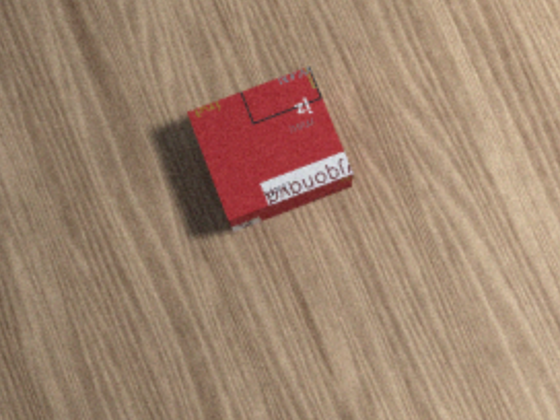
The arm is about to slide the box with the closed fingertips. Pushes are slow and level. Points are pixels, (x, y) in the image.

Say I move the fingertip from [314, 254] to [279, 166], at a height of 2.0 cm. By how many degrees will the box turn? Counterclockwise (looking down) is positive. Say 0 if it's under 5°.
0
